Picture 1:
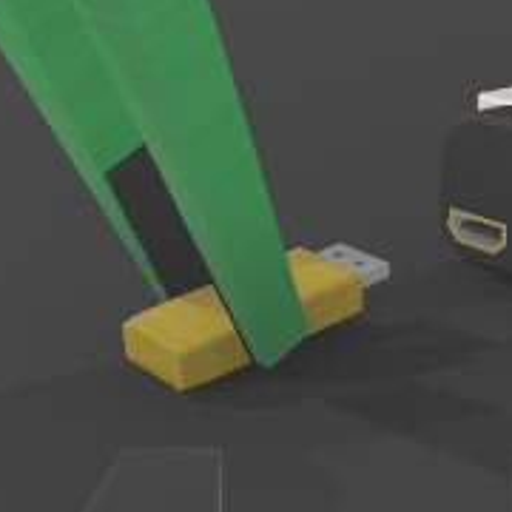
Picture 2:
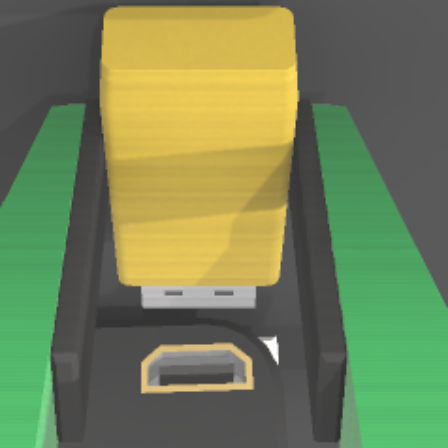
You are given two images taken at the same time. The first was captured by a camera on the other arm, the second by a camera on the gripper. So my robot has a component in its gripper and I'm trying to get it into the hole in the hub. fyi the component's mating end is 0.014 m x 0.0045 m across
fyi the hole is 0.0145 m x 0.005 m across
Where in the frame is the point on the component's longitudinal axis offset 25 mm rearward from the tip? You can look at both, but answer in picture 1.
(266, 306)

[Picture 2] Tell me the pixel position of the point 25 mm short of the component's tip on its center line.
(198, 185)

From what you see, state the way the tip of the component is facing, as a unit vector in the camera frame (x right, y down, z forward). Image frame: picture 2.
[0.00, 0.64, 0.77]

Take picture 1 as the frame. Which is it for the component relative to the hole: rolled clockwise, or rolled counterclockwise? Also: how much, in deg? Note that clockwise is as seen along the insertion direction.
2° clockwise

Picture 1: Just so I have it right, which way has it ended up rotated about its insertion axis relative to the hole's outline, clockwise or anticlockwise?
Clockwise

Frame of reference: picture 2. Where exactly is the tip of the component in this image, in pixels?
(198, 292)

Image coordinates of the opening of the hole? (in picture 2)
(196, 367)

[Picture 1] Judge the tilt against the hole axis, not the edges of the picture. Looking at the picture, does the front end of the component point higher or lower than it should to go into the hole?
higher

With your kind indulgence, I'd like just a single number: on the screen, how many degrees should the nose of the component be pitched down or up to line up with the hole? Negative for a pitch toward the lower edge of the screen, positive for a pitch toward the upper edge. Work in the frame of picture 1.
-7°

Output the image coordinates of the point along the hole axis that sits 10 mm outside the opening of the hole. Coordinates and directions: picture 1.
(442, 241)

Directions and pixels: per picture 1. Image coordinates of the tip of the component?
(365, 262)

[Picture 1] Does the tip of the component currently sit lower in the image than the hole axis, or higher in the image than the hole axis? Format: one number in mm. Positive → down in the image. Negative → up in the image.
0.0

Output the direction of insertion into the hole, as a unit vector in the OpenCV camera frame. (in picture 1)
[0.79, -0.21, 0.57]

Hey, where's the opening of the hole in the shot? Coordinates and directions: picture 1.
(476, 231)

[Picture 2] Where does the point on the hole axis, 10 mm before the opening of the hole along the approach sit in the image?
(197, 346)

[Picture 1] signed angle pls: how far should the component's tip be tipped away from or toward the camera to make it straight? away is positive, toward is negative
+3°

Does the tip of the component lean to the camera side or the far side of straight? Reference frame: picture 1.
It leans to the camera side, by 3°.

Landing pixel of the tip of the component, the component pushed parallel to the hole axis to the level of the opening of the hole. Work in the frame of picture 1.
(476, 232)

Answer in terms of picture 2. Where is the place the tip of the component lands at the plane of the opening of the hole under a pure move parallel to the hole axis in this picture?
(196, 367)
